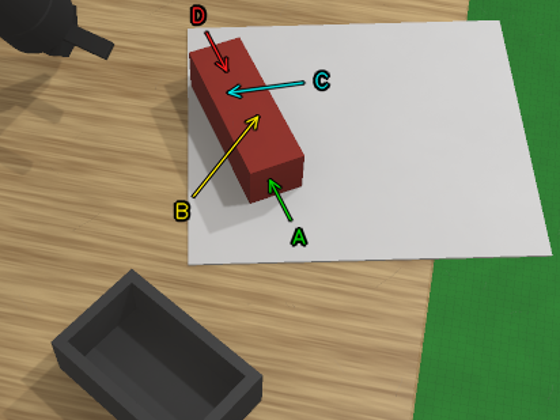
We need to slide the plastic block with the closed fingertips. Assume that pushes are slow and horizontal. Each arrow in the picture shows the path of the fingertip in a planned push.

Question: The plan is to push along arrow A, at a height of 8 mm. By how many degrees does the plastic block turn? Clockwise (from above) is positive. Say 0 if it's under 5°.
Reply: 0
